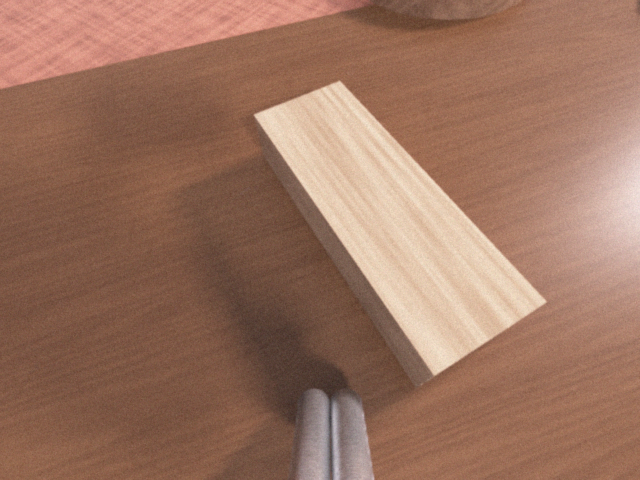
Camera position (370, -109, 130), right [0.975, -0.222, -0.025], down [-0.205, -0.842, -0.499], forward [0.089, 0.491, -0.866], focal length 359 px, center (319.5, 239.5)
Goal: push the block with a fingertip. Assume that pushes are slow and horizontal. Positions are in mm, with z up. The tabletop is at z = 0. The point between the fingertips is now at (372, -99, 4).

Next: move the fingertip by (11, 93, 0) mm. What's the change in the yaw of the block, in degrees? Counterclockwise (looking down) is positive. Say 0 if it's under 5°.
-12

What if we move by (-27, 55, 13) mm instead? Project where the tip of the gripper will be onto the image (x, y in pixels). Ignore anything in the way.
(219, 259)
